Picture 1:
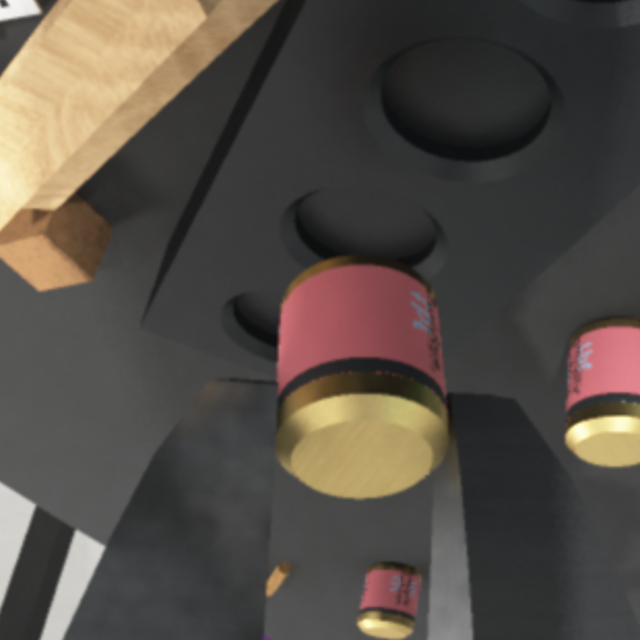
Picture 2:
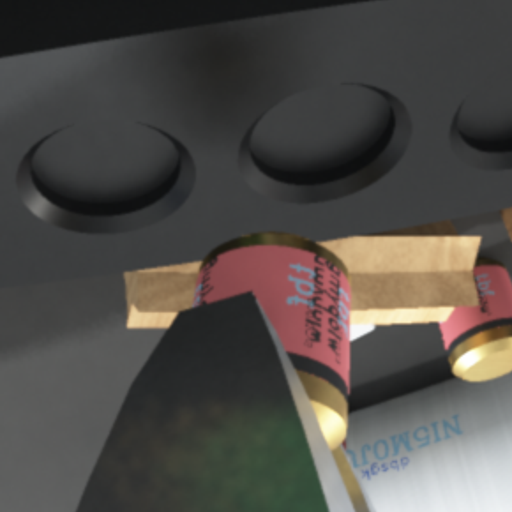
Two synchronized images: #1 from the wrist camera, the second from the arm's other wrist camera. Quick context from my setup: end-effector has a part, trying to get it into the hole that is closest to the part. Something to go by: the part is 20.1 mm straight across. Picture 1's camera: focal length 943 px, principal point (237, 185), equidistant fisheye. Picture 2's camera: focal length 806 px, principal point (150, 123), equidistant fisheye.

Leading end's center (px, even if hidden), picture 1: (358, 299)
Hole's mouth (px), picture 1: (363, 242)
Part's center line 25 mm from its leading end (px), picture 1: (361, 458)
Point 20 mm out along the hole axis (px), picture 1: (341, 356)
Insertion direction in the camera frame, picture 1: [0.23, -0.76, 0.61]
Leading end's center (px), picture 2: (275, 269)
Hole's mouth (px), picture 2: (326, 148)
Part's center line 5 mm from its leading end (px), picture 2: (272, 300)
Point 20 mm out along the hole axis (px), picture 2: (359, 263)
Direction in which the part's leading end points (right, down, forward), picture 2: [0.17, -0.68, 0.71]
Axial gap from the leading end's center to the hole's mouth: 17.3 mm
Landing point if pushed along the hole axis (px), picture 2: (254, 170)
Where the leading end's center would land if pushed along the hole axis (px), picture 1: (377, 198)
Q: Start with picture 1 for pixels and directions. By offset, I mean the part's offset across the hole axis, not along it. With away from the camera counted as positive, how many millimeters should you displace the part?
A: 10.9 mm
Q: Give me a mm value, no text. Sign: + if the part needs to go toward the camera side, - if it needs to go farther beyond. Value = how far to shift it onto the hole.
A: -10.9
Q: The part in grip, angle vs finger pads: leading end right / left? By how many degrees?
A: 0°
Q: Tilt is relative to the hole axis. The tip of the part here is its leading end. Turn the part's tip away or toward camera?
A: toward
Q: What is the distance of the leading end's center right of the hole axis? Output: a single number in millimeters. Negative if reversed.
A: +0.9
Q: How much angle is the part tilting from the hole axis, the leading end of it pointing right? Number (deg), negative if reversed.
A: -9
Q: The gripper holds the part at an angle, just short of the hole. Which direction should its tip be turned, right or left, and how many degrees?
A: Right, 9 degrees
